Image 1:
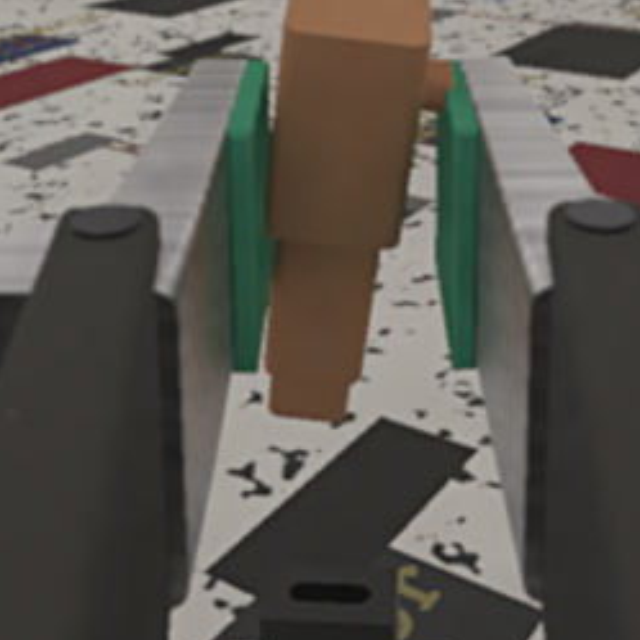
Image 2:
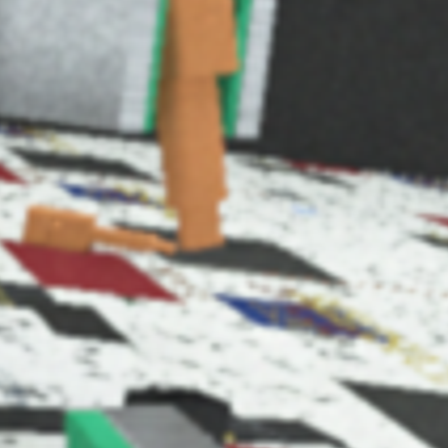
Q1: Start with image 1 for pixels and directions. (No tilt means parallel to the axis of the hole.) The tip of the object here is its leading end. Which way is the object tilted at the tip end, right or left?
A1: Left

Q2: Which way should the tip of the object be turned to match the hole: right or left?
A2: Right

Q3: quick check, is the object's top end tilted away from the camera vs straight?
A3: no

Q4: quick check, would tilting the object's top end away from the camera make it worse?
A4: no

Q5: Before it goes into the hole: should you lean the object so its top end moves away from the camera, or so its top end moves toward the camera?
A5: away

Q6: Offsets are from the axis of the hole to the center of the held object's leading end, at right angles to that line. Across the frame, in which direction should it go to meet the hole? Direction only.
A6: right

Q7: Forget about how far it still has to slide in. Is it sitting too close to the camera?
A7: Yes

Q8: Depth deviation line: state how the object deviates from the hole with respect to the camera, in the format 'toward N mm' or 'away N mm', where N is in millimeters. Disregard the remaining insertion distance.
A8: toward 2.3 mm

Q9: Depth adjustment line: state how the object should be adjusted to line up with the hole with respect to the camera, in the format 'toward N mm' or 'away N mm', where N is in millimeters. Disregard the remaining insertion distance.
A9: away 2.3 mm
